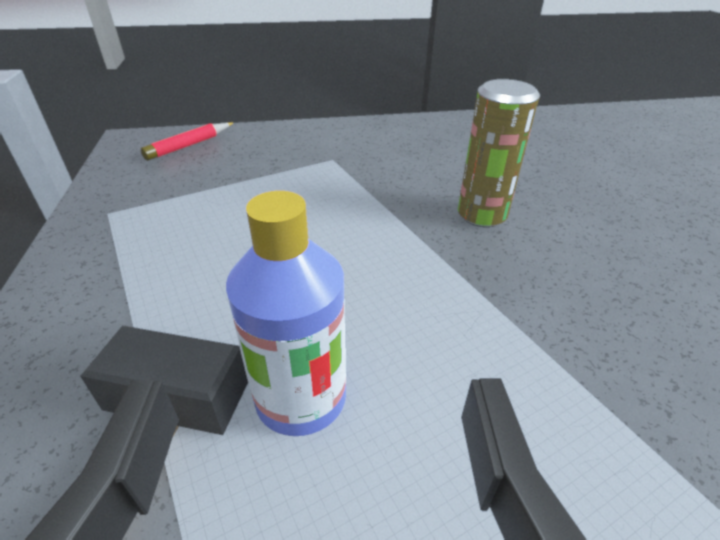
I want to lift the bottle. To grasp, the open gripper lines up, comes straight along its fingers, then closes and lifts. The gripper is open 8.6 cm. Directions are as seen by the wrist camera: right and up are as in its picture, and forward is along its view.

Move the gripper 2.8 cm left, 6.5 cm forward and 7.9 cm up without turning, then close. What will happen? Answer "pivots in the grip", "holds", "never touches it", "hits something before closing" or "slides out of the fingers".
never touches it

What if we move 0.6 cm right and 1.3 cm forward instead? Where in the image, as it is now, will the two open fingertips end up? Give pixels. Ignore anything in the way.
[205, 388] and [473, 386]

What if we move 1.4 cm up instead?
[171, 353] and [465, 352]
